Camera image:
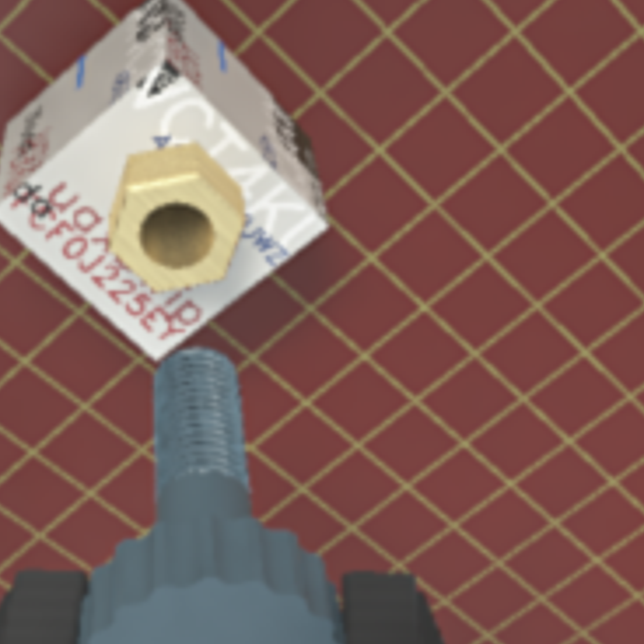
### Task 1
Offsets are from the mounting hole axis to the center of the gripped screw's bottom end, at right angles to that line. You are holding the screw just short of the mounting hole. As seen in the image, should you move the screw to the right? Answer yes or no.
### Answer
No
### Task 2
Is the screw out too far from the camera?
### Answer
No
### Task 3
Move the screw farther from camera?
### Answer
Yes
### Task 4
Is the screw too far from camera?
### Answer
No
